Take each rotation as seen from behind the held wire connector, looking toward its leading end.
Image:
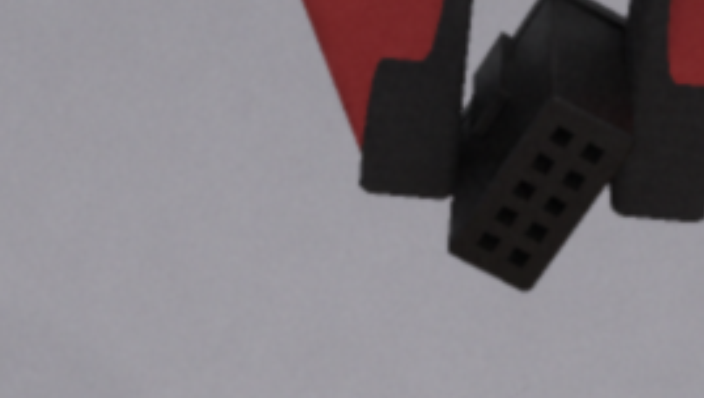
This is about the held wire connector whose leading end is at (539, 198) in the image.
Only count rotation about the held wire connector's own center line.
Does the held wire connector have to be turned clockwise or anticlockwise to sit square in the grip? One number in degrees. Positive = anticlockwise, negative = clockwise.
-25

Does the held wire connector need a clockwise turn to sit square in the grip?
yes
